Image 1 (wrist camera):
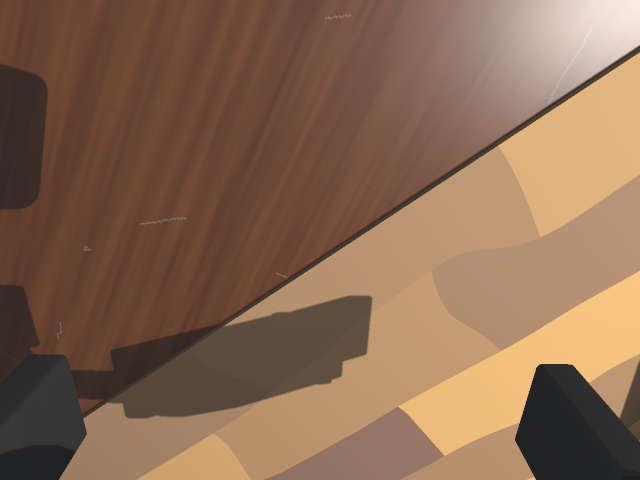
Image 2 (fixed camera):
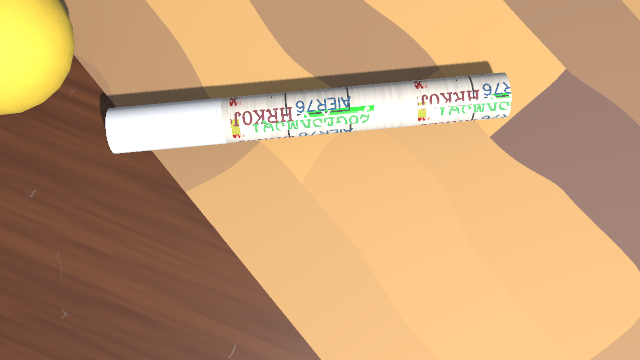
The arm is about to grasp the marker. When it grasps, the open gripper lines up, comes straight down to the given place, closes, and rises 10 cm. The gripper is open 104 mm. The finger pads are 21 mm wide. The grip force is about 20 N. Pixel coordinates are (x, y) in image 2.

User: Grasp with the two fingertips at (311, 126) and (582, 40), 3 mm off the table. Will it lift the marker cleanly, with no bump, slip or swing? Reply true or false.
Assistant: false
